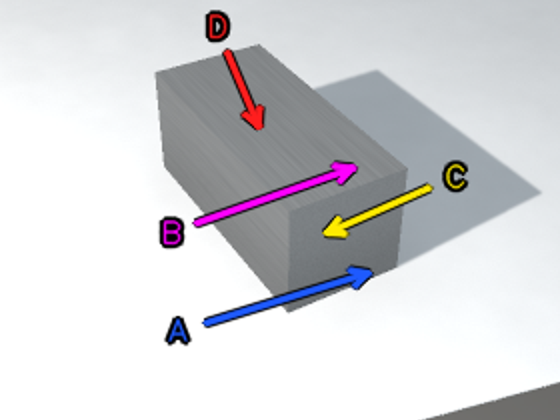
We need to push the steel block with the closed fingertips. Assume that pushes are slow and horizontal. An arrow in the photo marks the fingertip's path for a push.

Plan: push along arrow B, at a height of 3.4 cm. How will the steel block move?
It slides, and turns counterclockwise by about 45° (seen from above).

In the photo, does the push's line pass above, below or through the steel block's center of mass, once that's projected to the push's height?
Below it

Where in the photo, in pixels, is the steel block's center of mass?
[272, 167]

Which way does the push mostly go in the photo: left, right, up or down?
right

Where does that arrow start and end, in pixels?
From [196, 223] to [352, 168]
